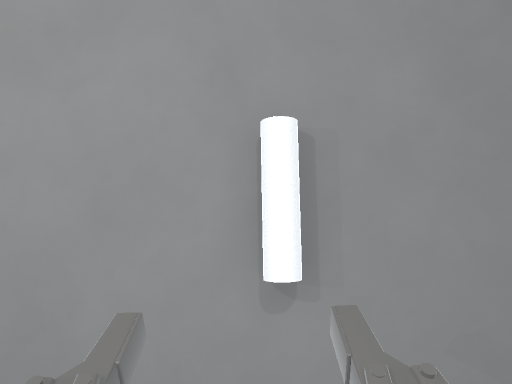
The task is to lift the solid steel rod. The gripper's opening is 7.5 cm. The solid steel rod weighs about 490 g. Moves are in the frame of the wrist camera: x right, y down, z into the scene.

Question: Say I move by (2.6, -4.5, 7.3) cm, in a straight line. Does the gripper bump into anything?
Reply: No.

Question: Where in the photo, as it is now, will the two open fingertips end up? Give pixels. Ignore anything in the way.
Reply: (225, 207) and (348, 203)

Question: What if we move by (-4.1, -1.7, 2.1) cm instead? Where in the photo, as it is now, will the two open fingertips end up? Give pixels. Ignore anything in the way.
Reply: (70, 272) and (231, 267)

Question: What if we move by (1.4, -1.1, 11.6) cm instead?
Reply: (213, 251) and (315, 247)

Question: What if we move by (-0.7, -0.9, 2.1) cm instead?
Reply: (144, 289) and (305, 283)

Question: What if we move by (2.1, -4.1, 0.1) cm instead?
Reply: (197, 224) and (381, 218)
